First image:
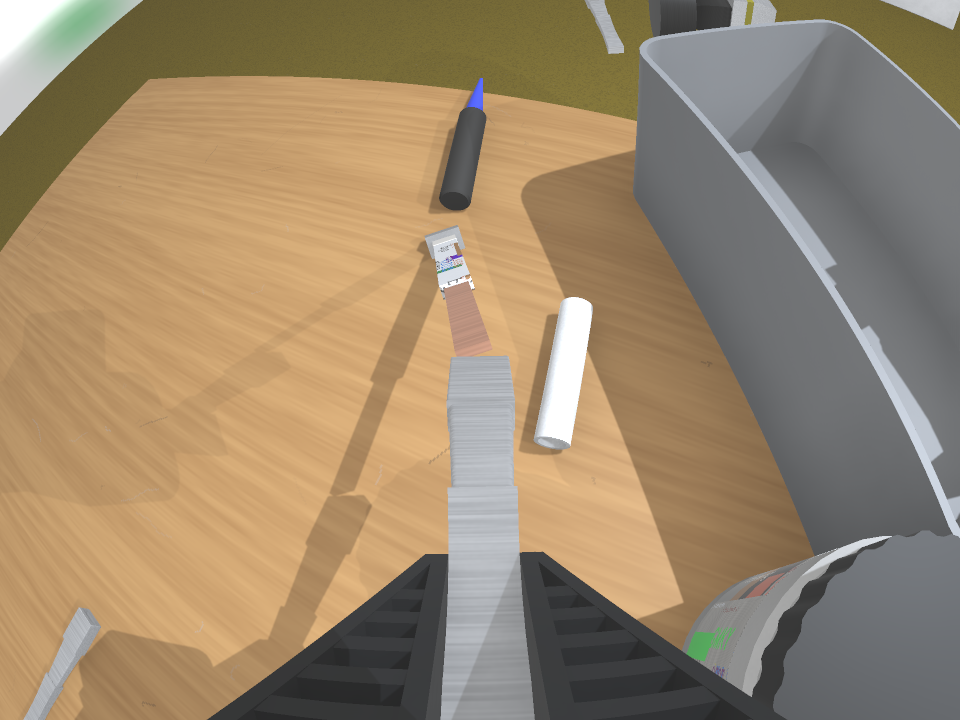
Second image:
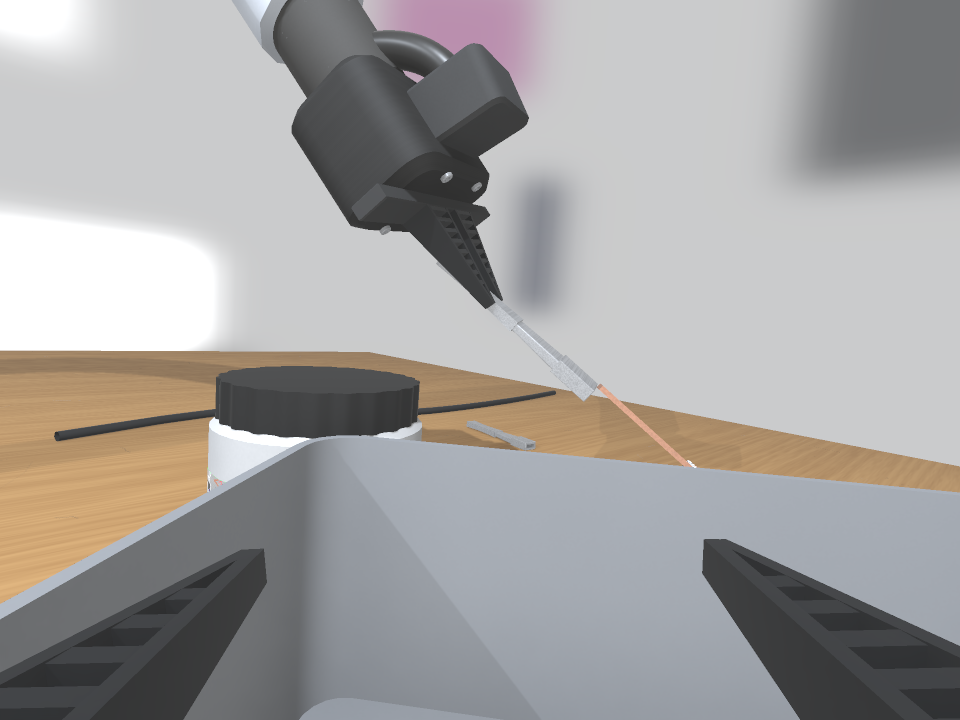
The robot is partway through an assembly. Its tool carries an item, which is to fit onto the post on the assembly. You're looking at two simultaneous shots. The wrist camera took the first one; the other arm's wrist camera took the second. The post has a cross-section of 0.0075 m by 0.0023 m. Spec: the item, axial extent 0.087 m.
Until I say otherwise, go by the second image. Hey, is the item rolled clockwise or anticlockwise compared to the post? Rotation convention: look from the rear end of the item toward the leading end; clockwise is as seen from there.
Clockwise

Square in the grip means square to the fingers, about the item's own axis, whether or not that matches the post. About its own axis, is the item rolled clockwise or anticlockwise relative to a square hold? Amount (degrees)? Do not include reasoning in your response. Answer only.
0°

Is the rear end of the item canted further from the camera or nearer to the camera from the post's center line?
Further

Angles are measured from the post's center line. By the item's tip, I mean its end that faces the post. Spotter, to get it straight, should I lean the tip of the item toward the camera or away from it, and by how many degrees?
Away from the camera, 6°

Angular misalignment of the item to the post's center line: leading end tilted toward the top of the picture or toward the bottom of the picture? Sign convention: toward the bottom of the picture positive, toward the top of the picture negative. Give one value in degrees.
0

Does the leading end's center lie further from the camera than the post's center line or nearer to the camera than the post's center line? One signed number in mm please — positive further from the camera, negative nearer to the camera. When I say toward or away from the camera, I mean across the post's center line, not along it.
0
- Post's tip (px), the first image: (473, 350)
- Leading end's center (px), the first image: (480, 370)
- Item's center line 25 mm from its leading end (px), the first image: (481, 434)
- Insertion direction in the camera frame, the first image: [-0.11, -0.38, 0.92]
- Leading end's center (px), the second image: (591, 392)
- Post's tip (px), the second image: (599, 386)
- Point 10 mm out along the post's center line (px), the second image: (582, 370)
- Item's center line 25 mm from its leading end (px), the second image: (547, 352)
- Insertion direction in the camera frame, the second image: [0.74, 0.67, -0.01]
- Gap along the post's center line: 1 mm
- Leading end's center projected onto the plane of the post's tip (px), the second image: (592, 394)
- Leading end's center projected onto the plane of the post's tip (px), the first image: (479, 369)
